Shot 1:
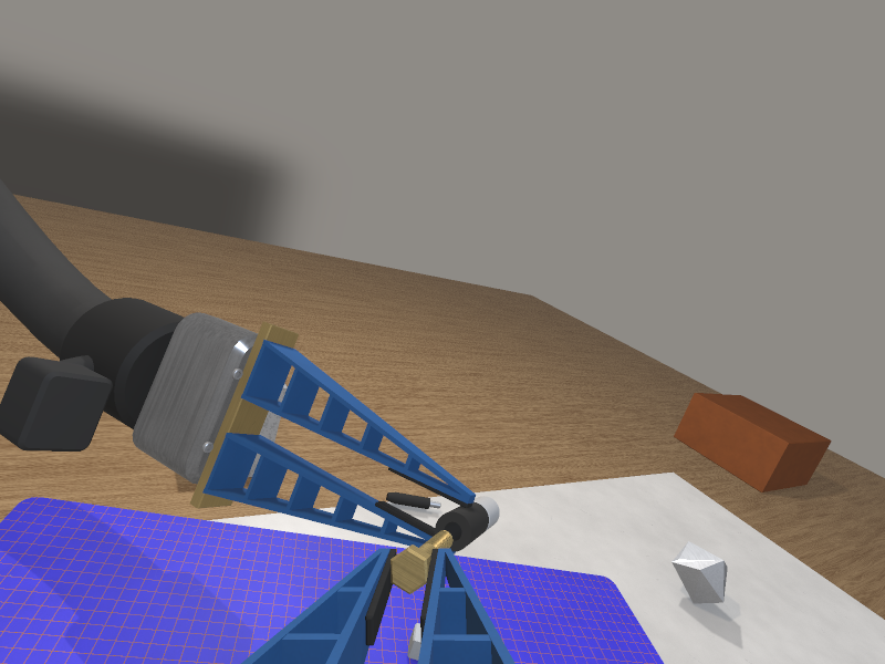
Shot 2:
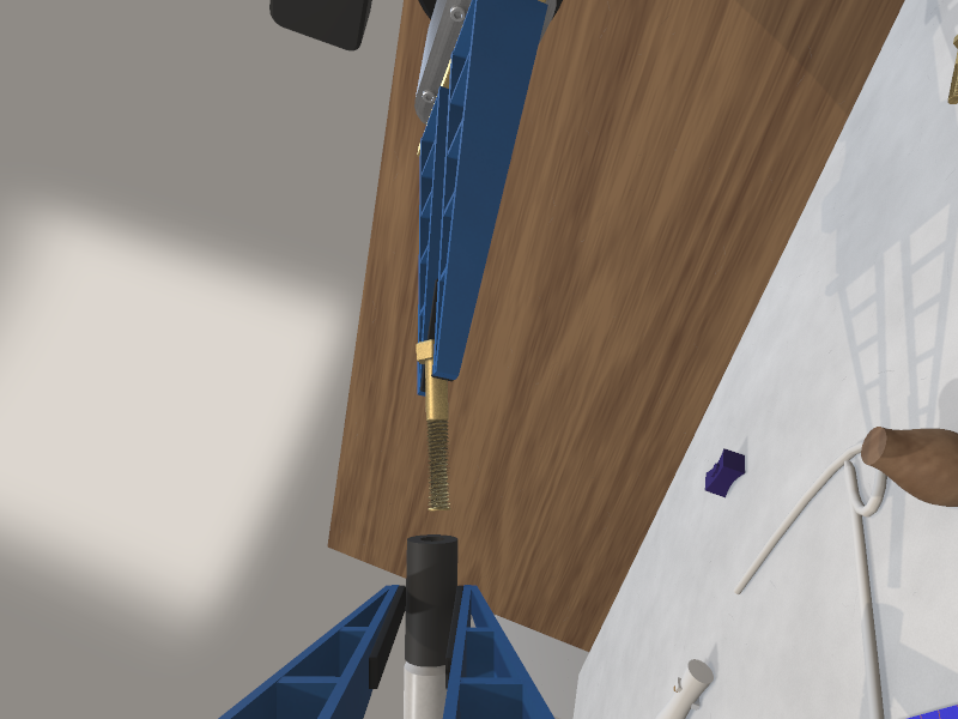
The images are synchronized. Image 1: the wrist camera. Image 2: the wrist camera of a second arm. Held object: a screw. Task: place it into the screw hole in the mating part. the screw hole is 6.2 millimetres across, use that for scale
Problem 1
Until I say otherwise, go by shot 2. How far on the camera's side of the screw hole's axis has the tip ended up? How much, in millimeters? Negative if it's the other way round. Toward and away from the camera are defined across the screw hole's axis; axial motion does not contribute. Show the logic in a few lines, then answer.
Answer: Shot 2: tip at x=439, y=510, screw hole at x=432, y=539
Shot 1: tip at x=444, y=539, screw hole at x=452, y=531
Let g be the gap along the axis, d the offset away from shot 2's camera, and s the offset to the right in shot 2
s ≈ 1.6 mm
In shot 2 it looks 6.9 mm out along the axis: 0.98 g + 0.17 d = 6.9
In shot 1 it looks 0.7 mm across the axis (down is positive): 0.73 d + 0.68 s = 0.7
Solving: g = 7.1 mm, d = -0.5 mm
Answer: 0.5

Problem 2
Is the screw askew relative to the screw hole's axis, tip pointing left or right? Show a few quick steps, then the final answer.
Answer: Tip at x=439, y=510
30 mm back along its center line: x=436, y=392
If it were straight, that would be at x=441, y=390
The difference has a component of 4.2 px left
At about 3.85 px/mm, that's 4.2 / 3.85 = 1.1 mm
Its back end leans asin(1.1 / 30) = 2° that way, so its tip points right
Answer: Right

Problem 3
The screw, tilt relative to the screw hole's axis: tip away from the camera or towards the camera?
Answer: Towards

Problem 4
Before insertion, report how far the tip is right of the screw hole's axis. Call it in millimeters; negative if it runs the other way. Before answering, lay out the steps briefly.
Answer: Tip at x=439, y=510, screw hole at x=432, y=539
Gap along the axis ≈ 7.1 mm
Pushed straight in, it lands at x=438, y=539
Its miss has a component of 6.3 px right
Scale that way ≈ 4.01 px/mm
Offset = 6.3 / 4.01 = 1.6 mm
Answer: 1.6

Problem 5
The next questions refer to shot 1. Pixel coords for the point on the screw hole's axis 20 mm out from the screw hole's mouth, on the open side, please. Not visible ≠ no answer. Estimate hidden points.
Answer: x=434, y=543

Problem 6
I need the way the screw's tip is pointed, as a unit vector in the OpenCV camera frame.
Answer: [0.21, 0.20, 0.96]

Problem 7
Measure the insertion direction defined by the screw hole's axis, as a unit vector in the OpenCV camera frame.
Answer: [0.30, 0.18, 0.94]

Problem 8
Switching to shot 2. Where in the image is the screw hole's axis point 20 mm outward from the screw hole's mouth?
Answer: x=433, y=457

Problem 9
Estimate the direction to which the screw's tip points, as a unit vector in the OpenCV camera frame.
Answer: [0.04, 0.98, -0.21]

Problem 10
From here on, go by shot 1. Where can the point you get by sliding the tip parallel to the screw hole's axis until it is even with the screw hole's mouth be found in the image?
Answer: x=450, y=535

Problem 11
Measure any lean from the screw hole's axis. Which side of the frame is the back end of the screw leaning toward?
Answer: Right

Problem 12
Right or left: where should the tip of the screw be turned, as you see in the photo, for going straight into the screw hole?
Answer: right
